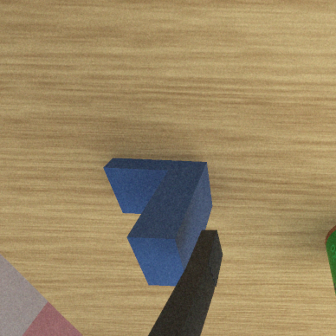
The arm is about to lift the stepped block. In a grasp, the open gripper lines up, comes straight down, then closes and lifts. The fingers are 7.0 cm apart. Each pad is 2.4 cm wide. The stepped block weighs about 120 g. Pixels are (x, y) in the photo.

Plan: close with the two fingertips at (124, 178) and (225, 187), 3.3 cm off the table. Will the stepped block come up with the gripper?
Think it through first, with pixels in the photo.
Way in: clear.
The fingers overlap it by 4.1 cm from their tips.
Width at the pads: 2.6 cm
Once gripped, the pads press on it head-on.
Weight: about 120 g
Center of mass: (171, 209), 2.7 cm horizontally from the middle of where it's gripped
The pads can hold that.
Answer: Yes.
